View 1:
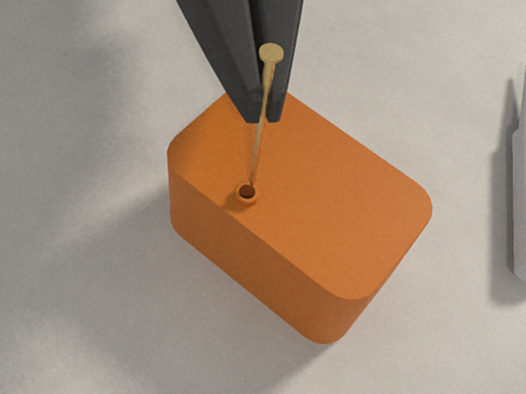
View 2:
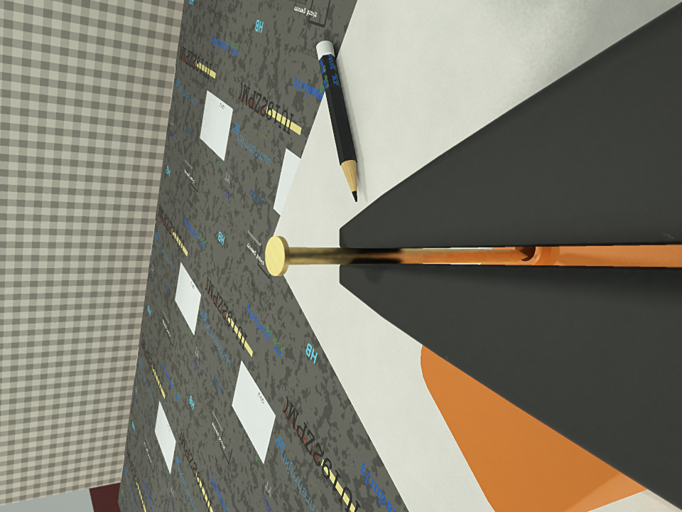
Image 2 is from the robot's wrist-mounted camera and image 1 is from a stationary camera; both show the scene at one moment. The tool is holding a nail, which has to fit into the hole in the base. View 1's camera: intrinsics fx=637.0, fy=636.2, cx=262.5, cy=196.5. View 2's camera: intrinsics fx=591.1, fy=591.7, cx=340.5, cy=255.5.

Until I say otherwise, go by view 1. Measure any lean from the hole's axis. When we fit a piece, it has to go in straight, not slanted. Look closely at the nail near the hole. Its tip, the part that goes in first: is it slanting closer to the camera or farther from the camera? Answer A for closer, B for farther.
A
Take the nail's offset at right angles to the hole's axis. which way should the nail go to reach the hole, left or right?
left
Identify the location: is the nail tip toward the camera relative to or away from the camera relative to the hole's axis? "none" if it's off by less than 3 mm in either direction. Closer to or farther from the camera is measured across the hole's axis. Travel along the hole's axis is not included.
none
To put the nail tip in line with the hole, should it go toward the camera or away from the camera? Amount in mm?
Toward, 1.8 mm
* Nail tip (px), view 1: [251, 186]
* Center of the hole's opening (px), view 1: [247, 191]
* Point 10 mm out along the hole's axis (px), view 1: [249, 176]
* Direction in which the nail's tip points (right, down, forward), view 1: [-0.10, 0.53, 0.84]
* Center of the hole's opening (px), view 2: [525, 248]
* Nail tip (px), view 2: [527, 256]
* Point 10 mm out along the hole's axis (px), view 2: [493, 248]
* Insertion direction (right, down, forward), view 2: [0.84, 0.00, 0.54]
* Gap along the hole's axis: 1.1 mm
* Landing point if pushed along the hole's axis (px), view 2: [530, 256]
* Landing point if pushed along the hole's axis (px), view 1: [251, 187]
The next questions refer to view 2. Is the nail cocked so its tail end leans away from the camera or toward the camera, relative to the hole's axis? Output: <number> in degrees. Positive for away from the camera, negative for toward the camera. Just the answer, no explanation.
-3
